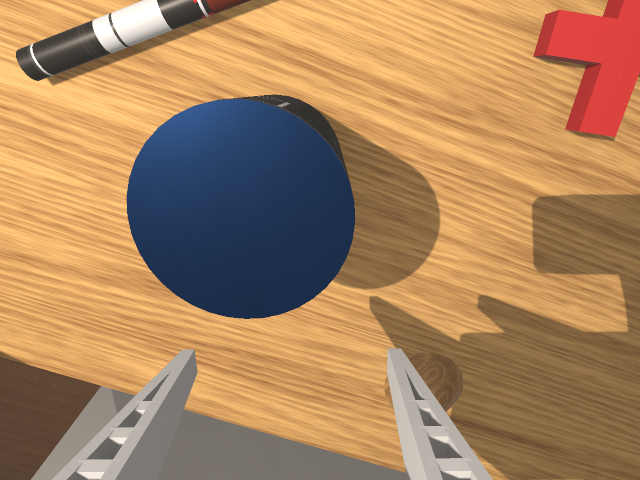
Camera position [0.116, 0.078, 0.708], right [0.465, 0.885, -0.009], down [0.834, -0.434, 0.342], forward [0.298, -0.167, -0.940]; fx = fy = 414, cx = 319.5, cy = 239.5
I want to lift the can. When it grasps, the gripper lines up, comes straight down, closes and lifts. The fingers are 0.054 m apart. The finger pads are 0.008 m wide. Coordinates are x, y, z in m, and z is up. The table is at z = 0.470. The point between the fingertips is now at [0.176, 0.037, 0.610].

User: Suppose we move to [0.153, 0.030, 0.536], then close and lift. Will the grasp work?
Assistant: No.
